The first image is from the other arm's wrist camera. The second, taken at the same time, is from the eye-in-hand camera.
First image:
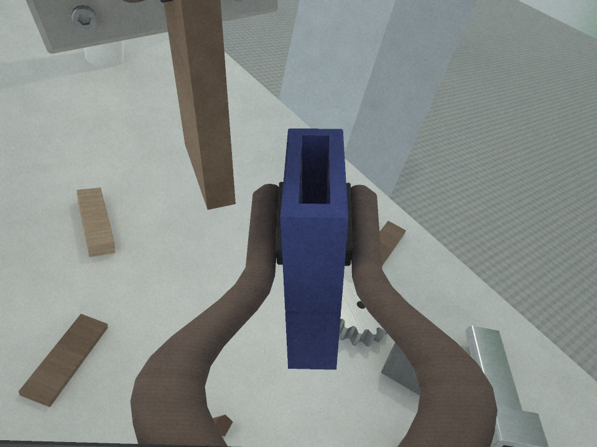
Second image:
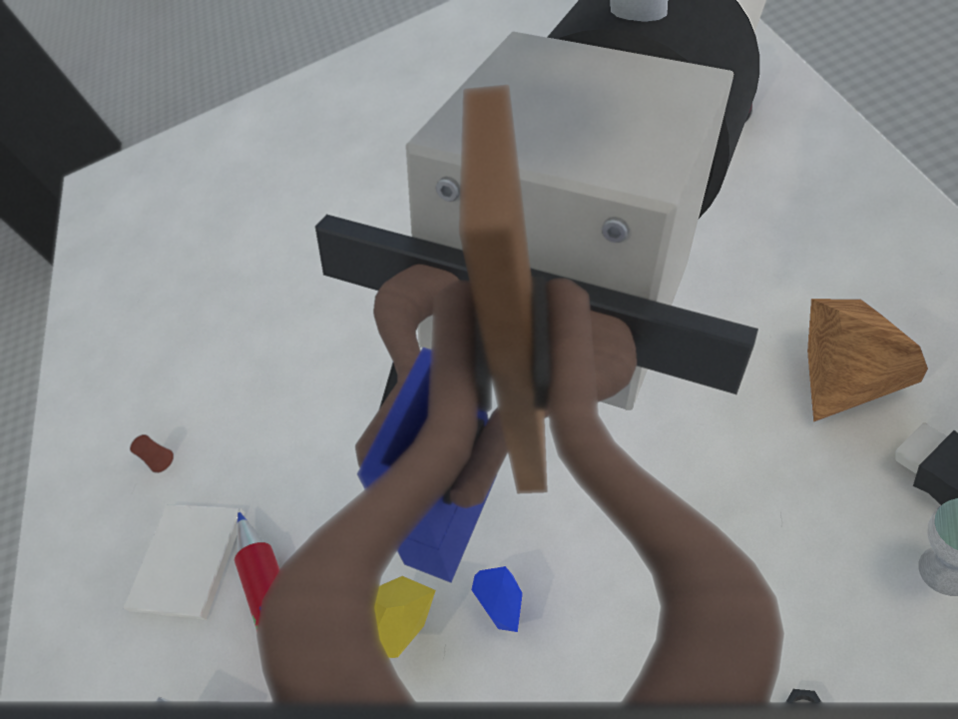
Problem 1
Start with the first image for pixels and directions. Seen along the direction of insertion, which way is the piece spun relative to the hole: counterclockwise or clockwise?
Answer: It's spun counterclockwise.
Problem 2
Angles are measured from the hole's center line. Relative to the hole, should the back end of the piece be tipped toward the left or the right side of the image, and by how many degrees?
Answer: Toward the left side, 2.5 degrees
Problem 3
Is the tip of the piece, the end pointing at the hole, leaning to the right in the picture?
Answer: No
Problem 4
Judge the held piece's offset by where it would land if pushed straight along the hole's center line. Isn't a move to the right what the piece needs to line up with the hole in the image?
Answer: Yes
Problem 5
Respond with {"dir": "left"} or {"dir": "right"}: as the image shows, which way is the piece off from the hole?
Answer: {"dir": "left"}
